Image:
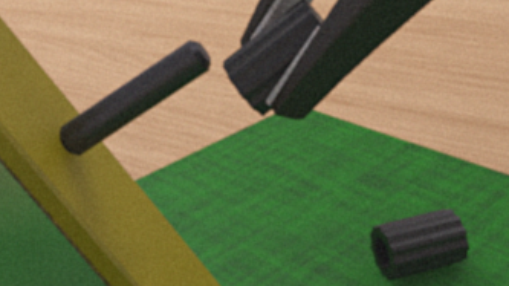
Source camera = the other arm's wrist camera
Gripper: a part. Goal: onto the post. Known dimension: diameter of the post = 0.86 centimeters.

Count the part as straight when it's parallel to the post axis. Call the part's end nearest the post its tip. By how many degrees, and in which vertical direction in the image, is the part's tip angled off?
5° down
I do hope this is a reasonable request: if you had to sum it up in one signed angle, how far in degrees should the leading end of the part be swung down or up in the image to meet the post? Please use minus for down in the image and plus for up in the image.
+5°
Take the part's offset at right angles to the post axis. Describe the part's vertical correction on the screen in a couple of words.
Move it up
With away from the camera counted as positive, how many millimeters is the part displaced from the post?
-3.9 mm
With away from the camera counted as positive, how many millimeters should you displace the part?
3.9 mm
